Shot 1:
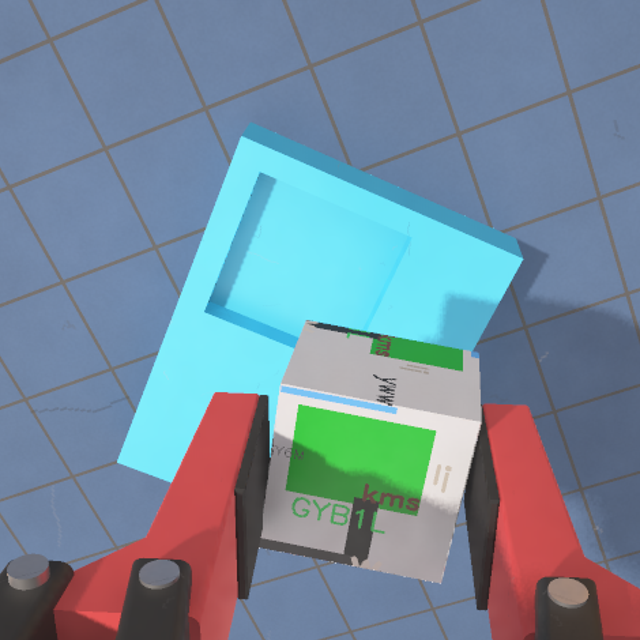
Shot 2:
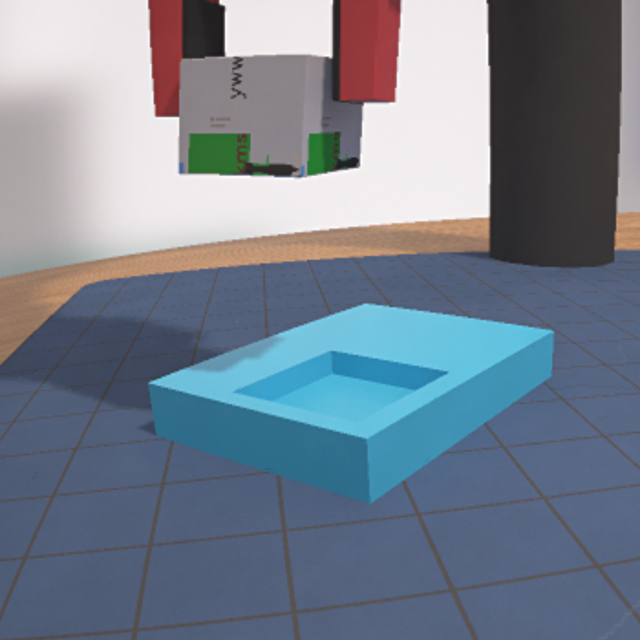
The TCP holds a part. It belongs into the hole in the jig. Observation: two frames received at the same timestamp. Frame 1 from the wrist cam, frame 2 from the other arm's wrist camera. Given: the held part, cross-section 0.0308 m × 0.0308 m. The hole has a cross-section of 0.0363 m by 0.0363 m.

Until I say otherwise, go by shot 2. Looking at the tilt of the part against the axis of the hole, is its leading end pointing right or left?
left
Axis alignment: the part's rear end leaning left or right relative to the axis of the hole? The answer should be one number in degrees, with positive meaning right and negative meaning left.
3
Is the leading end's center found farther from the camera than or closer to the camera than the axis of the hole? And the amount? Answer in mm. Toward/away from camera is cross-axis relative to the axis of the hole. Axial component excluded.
farther, 12 mm
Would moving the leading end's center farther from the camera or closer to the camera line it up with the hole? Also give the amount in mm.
closer, 12 mm
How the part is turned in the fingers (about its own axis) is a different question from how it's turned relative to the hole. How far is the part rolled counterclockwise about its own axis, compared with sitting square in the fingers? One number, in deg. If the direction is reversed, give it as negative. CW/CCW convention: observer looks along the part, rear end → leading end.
-7
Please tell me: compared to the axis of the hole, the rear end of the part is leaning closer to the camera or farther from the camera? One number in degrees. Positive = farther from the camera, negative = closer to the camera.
-3
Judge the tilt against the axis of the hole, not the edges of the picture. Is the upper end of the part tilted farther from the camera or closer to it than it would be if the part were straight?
closer
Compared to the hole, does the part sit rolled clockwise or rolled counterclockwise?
counterclockwise
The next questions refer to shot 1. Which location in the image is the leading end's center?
(377, 411)
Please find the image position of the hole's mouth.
(305, 275)
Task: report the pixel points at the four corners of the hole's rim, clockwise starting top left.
(259, 171), (412, 237), (347, 370), (203, 312)
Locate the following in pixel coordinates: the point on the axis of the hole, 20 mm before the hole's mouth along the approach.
(297, 310)
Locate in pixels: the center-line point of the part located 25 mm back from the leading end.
(364, 486)
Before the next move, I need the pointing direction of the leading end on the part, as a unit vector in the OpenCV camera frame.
[0.10, -0.40, 0.91]
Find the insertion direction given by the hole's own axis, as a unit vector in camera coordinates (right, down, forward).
[0.03, -0.43, 0.90]
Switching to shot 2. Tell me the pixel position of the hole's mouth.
(342, 381)
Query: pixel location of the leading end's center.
(272, 169)
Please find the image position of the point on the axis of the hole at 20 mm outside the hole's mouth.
(338, 296)
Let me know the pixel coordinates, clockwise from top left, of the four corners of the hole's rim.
(231, 392), (331, 350), (450, 372), (357, 422)
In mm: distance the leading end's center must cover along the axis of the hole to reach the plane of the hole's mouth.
48 mm
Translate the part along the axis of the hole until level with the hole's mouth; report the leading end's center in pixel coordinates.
(283, 369)
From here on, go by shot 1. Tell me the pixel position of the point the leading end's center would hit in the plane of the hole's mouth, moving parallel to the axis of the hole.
(380, 306)
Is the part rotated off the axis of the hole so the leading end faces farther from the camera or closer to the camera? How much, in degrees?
farther, 1°
